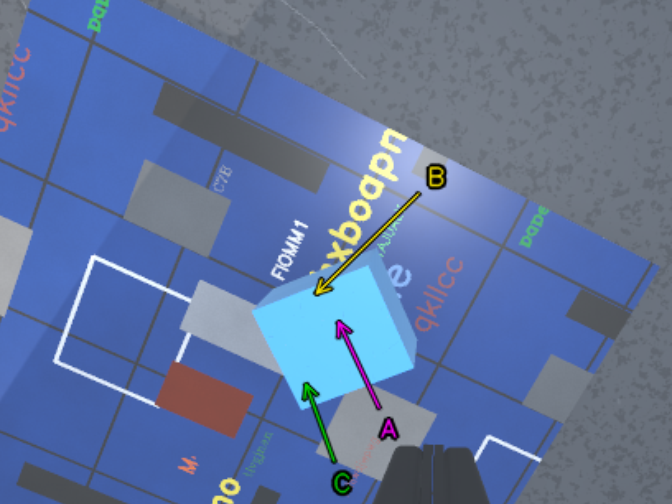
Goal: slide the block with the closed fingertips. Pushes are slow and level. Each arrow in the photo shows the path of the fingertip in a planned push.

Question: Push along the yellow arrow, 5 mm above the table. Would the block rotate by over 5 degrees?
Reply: Yes
